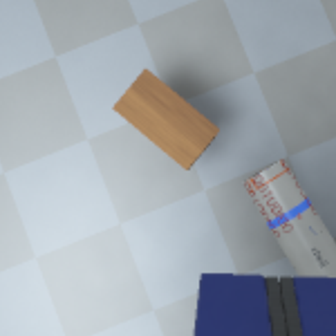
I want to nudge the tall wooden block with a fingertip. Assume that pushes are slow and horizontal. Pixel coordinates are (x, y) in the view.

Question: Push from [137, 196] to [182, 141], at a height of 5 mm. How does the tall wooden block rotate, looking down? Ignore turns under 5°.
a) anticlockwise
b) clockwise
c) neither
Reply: a
